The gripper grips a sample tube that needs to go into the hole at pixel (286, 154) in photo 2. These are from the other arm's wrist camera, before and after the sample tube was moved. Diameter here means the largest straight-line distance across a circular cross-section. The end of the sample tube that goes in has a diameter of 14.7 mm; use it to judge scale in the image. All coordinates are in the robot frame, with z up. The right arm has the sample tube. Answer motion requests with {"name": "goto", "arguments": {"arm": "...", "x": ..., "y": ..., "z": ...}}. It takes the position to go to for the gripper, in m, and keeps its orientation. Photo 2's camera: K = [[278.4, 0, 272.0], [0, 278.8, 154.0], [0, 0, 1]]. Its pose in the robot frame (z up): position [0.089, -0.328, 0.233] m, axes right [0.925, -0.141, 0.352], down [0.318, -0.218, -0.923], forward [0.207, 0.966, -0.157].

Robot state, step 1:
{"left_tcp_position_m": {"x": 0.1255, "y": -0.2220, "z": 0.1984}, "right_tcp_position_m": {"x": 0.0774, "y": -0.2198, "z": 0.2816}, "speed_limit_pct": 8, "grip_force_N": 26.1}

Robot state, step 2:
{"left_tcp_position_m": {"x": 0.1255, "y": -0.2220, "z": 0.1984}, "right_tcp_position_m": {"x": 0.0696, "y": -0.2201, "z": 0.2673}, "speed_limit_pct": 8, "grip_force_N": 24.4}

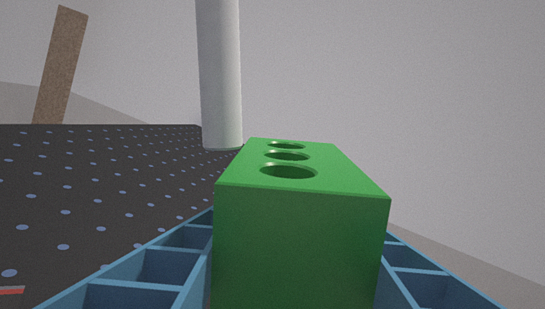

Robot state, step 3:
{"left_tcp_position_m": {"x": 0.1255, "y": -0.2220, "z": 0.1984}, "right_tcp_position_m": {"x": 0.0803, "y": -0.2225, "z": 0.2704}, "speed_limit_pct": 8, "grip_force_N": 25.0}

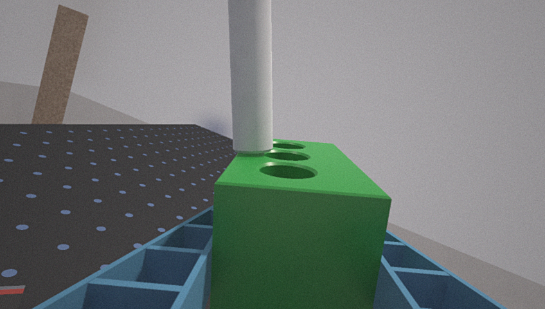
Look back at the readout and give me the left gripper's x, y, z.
{"x": 0.1255, "y": -0.2220, "z": 0.1984}
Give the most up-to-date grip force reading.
25.0 N
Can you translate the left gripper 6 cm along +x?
{"name": "goto", "arguments": {"arm": "left", "x": 0.1855, "y": -0.2220, "z": 0.1984}}
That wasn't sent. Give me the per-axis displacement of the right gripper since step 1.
{"x": 0.0029, "y": -0.0027, "z": -0.0112}
